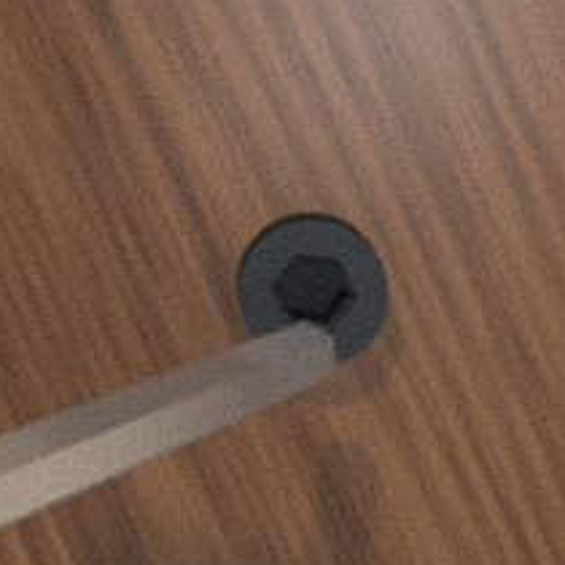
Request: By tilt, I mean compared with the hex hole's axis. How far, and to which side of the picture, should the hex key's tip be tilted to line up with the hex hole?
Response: 25° to the left
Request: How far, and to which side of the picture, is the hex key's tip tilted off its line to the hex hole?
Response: 25° to the right
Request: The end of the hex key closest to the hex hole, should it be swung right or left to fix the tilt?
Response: It should be swung left.
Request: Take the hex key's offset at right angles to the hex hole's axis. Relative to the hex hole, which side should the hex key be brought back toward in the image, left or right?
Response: Right
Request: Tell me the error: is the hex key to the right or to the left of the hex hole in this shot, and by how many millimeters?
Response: To the left, 0.8 millimeters
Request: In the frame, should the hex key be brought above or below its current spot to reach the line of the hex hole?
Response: Above
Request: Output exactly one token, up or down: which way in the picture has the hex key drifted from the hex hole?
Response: down
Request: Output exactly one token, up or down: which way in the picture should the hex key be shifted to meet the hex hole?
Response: up
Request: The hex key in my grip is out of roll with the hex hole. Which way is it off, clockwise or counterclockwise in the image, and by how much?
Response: Clockwise, by 20°.
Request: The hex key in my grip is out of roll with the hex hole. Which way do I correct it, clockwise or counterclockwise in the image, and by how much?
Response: Counterclockwise, by 20°.
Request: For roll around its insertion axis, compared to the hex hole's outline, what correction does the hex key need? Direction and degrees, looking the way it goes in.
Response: Counterclockwise 20°
